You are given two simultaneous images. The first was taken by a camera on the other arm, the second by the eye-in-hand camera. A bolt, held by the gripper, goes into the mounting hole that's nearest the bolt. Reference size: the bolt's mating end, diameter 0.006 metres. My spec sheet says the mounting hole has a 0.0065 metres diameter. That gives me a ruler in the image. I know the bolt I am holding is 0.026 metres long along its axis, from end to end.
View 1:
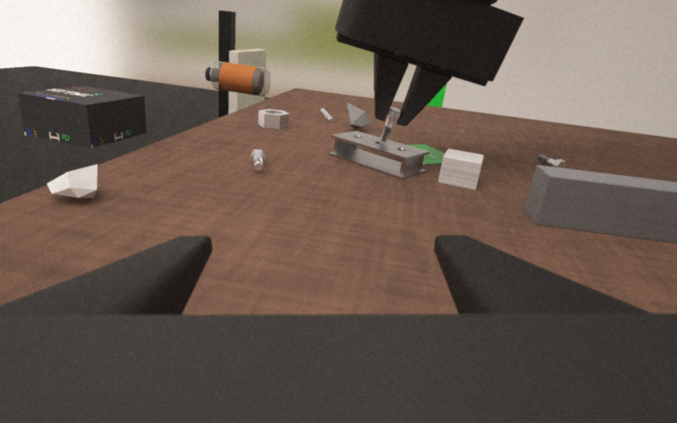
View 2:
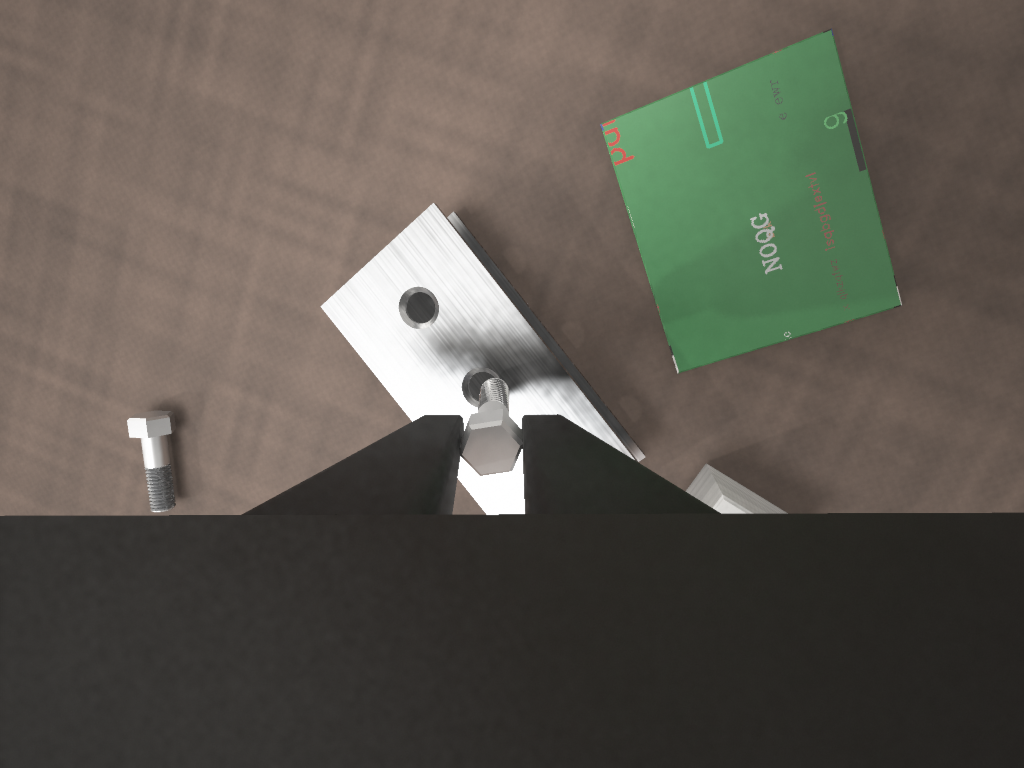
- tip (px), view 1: (383, 140)
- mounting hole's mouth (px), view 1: (378, 142)
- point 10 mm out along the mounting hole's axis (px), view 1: (380, 129)
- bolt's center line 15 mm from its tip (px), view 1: (390, 122)
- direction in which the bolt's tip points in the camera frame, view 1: [-0.30, 0.82, 0.50]
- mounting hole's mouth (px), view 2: (482, 388)
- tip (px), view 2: (494, 390)
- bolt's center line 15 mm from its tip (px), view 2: (492, 421)
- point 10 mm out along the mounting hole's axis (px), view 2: (470, 397)
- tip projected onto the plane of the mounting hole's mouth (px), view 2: (496, 389)
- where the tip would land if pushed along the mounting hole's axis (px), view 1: (382, 143)
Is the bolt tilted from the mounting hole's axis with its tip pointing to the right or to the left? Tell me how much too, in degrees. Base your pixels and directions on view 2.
10° left
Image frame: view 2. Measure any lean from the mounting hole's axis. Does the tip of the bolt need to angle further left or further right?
Further right
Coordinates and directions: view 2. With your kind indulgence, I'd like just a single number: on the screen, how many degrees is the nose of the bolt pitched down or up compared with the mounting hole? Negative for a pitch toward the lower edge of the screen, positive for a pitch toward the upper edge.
+10°
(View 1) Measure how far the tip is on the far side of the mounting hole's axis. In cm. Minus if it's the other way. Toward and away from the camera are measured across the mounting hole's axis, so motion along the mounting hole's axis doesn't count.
0.08
